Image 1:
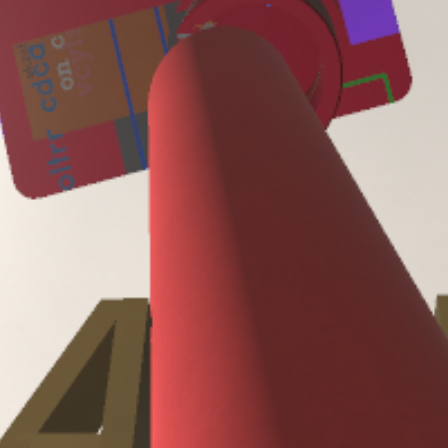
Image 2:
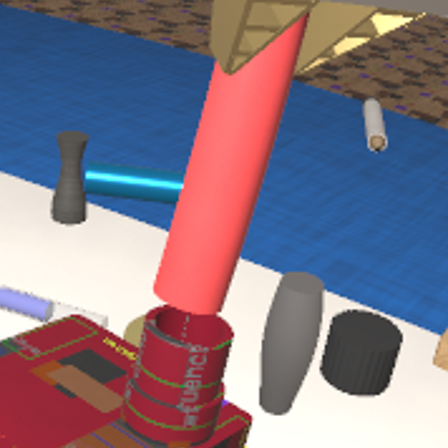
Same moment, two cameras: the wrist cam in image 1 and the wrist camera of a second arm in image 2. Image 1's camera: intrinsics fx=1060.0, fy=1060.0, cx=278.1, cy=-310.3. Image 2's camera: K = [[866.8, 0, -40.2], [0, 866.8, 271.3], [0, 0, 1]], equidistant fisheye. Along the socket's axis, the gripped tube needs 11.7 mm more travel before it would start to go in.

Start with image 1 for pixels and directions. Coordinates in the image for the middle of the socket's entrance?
x=254, y=75
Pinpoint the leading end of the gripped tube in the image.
x=222, y=102
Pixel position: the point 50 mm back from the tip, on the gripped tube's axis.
x=254, y=218
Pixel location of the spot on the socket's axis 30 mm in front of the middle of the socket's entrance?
x=248, y=124
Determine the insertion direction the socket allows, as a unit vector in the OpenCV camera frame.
[0.00, 0.13, 0.99]
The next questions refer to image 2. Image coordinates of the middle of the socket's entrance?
x=189, y=325
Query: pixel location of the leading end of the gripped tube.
x=187, y=297
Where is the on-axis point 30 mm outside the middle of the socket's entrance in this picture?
x=206, y=242
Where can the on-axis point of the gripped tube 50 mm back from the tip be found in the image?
x=232, y=149
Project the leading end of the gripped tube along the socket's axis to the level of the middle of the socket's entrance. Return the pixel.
x=181, y=329
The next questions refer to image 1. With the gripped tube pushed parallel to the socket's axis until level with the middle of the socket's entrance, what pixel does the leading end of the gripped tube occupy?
x=226, y=84
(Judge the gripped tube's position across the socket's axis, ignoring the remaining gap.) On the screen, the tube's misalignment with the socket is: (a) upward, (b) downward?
(b) downward
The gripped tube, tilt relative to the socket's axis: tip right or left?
Left
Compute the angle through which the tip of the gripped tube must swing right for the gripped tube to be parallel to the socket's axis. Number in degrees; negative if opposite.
7
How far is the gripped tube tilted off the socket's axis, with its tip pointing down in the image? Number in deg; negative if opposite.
0
